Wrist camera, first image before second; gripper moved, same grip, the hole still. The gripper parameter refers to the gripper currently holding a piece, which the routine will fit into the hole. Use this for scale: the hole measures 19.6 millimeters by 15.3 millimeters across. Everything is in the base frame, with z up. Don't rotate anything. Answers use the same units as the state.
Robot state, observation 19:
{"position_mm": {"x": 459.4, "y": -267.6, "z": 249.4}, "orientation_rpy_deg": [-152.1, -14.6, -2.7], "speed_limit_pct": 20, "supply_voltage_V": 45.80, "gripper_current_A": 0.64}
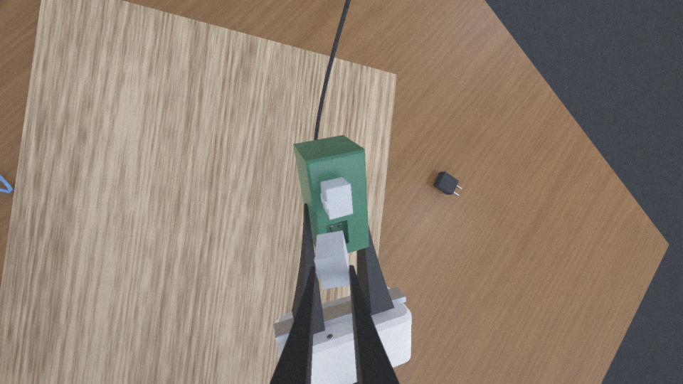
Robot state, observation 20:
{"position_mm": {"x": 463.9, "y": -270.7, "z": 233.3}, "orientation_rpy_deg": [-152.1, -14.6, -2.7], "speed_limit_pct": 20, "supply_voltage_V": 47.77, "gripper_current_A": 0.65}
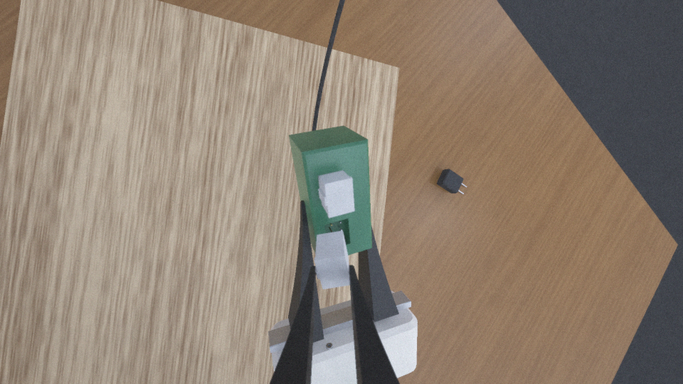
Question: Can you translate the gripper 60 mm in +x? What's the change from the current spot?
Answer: {"x": 60.0, "y": 0.0, "z": 0.0}
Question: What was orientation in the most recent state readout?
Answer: [-152.1, -14.6, -2.7]
